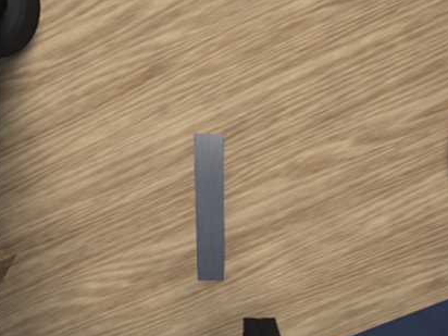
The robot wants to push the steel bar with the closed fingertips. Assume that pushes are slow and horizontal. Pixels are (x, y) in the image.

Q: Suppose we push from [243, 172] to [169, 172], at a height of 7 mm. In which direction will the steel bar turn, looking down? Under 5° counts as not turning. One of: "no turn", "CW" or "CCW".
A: CCW
